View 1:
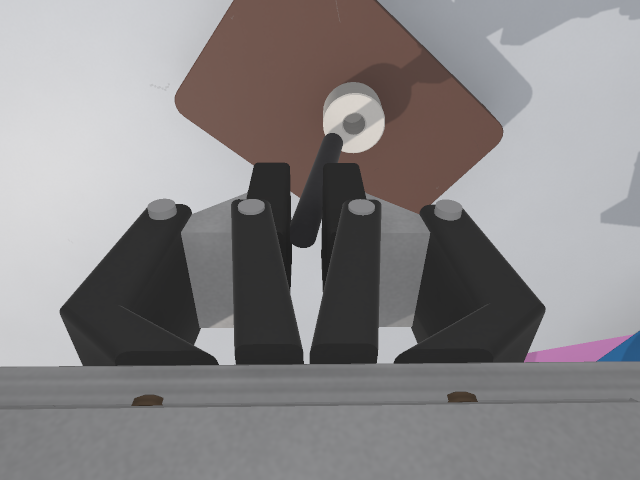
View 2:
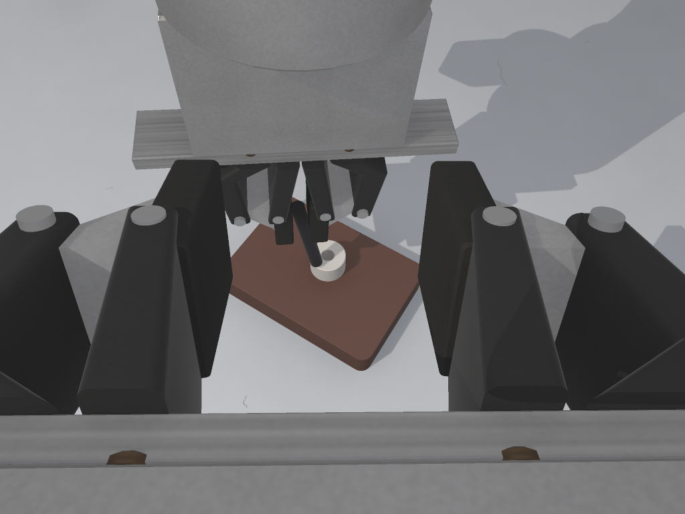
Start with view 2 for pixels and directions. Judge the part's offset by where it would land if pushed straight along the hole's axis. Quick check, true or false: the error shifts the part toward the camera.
True
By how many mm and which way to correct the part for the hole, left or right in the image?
5.9 mm right
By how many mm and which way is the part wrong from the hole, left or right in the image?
5.9 mm left
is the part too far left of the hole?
yes
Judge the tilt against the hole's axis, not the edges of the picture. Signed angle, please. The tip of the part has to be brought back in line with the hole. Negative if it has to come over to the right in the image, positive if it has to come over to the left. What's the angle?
8.4°
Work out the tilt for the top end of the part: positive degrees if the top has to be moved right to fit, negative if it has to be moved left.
+8.4°
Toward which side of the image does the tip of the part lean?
Right
